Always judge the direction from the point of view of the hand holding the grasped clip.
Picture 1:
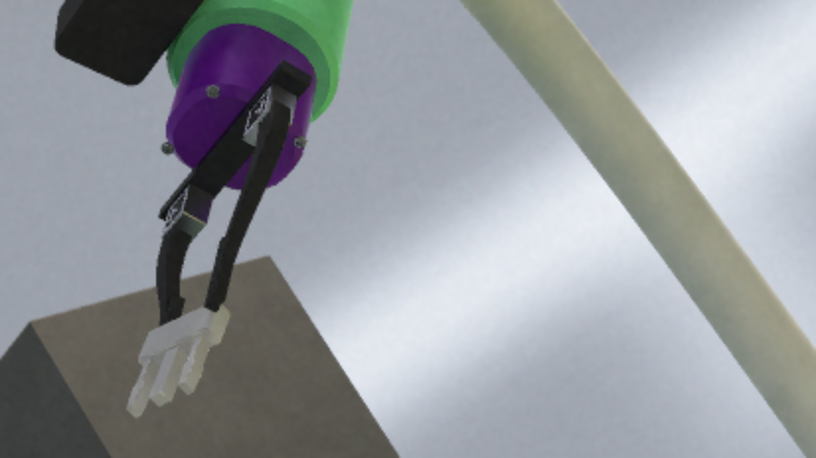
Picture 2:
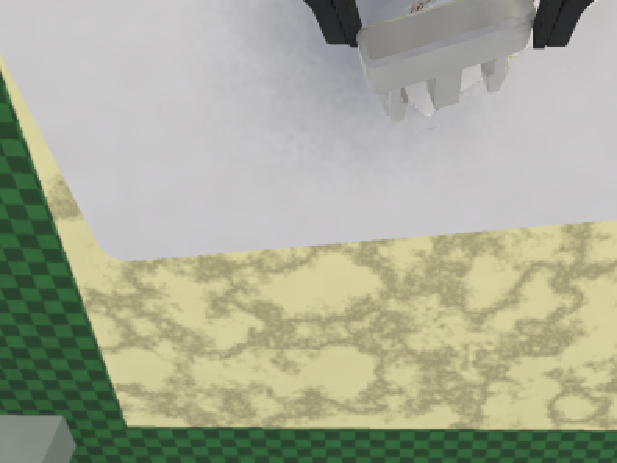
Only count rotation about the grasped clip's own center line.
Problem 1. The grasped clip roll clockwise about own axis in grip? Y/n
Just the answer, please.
no
